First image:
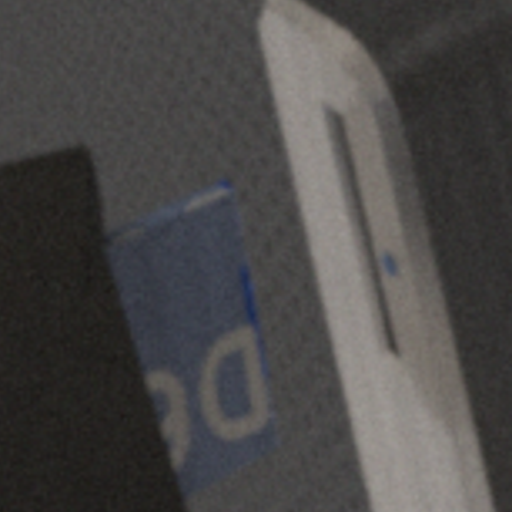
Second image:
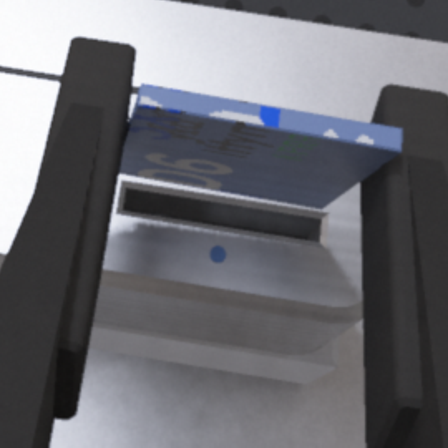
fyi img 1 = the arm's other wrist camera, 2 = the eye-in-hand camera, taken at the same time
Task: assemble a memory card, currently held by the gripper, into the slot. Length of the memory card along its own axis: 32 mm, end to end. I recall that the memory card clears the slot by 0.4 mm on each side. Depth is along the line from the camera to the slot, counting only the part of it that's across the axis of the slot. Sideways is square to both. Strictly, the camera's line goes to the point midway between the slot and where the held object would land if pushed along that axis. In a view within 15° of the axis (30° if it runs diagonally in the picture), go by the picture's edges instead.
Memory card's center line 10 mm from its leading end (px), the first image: (160, 357)
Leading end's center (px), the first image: (252, 311)
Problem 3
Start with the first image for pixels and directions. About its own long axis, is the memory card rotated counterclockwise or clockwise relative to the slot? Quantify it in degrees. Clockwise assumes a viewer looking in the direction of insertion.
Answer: 0°
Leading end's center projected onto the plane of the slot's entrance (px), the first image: (362, 250)
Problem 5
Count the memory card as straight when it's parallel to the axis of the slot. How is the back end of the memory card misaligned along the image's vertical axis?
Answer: Tilted up
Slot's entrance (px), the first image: (362, 238)
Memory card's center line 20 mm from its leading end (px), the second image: (248, 145)
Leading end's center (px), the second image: (219, 182)
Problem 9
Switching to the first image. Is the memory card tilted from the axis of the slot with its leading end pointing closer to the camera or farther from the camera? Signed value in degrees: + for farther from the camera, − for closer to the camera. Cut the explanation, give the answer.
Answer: 4
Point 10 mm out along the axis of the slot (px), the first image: (275, 285)
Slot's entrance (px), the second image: (222, 213)
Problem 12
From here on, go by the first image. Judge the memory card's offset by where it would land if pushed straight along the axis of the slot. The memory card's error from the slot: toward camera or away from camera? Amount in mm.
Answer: Away from camera, 1.4 mm.
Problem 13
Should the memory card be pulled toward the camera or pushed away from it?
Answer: pulled
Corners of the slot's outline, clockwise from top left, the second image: (125, 186), (322, 217), (321, 241), (122, 209)
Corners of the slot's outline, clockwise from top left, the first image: (325, 108), (340, 120), (400, 370), (383, 354)
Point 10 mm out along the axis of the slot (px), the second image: (229, 195)
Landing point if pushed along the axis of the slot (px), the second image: (210, 206)
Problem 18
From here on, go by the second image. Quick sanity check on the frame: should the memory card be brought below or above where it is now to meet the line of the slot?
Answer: Below
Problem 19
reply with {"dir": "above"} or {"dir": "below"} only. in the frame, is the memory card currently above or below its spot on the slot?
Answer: {"dir": "above"}
